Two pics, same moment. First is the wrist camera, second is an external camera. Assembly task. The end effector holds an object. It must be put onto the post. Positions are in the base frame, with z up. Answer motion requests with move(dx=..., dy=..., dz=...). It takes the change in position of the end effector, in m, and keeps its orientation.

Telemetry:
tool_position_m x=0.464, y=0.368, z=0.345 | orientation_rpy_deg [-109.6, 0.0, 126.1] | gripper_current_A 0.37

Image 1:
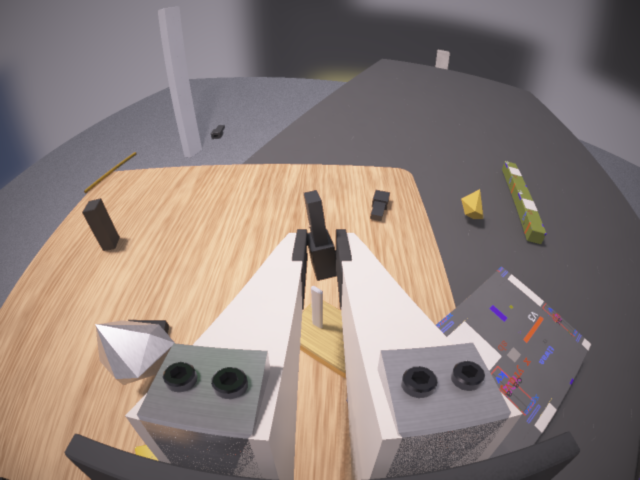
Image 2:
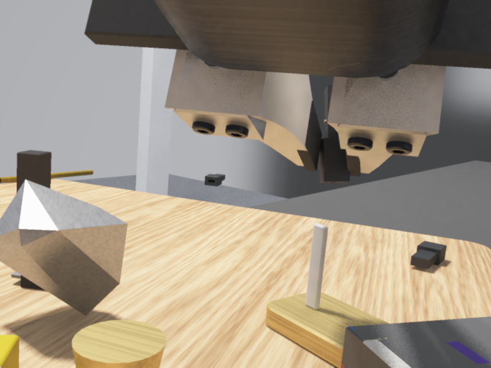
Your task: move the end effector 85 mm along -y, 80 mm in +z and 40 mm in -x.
move(dx=-0.040, dy=-0.085, dz=0.080)
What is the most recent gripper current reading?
0.37 A
